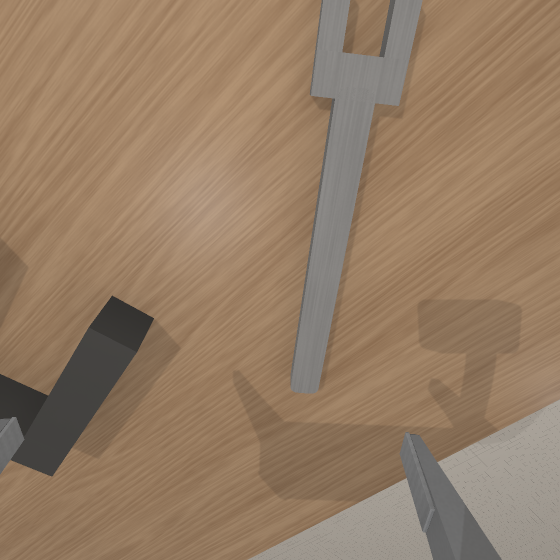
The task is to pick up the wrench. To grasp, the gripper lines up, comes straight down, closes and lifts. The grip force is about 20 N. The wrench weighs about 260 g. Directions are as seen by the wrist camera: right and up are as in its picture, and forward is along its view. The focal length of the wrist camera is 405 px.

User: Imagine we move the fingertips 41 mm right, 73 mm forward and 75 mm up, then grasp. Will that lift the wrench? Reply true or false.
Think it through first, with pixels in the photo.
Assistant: Open fingertips: (211, 207) and (443, 217)
Their height above the table: 6 mm
Way in: clear.
The fingers overlap it by 3 mm from their tips.
Width at the pads: 15 mm
Once gripped, the pads press on it head-on.
Weight: about 260 g
Center of mass: (332, 217), 3 mm horizontally from the middle of where it's gripped
The pads can hold that.
Answer: true

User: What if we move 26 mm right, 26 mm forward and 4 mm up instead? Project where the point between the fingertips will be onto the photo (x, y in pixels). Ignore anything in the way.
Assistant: (301, 395)

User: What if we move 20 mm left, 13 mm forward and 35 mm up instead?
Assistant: (153, 308)

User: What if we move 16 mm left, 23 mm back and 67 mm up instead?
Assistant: (122, 177)

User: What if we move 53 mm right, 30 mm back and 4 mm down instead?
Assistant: (443, 508)
